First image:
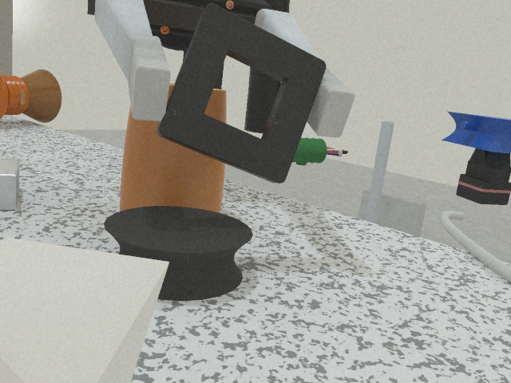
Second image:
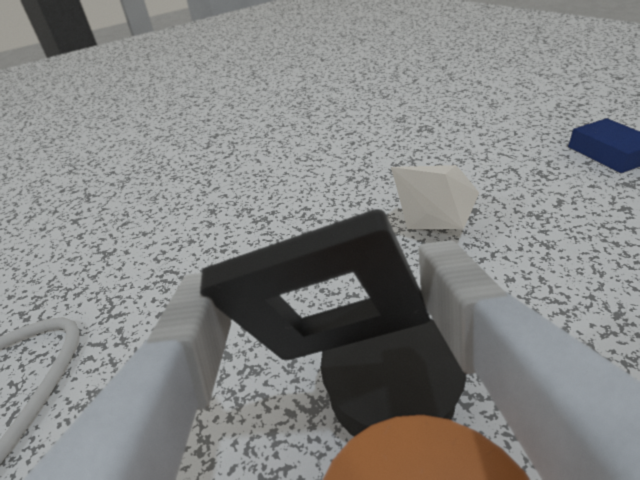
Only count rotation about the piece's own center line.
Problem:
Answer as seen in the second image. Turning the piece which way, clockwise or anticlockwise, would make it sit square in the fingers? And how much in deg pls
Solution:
clockwise, 18.1 degrees

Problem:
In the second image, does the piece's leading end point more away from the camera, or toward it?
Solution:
away

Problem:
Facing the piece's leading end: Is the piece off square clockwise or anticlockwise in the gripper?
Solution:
clockwise
